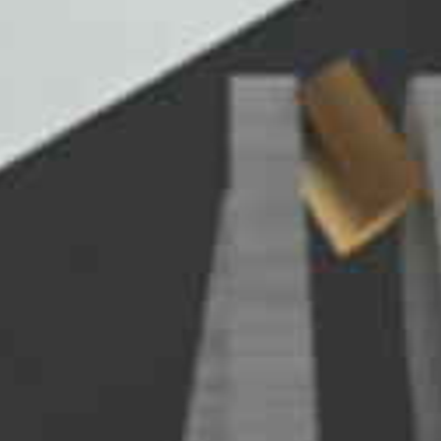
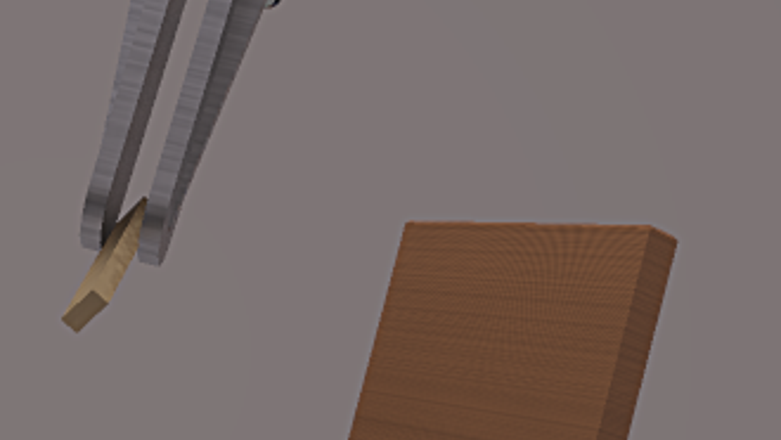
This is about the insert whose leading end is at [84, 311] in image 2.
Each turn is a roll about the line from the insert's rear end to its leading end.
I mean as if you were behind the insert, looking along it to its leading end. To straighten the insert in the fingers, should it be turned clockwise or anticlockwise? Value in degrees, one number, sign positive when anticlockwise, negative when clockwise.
-31.7
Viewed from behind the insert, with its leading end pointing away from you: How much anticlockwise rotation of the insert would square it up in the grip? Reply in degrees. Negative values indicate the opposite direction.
-31.7
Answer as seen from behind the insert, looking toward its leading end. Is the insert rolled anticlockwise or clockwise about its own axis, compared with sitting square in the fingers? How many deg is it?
31.7° anticlockwise
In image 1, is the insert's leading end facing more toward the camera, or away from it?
away
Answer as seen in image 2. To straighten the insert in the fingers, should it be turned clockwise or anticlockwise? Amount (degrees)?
31.7° anticlockwise
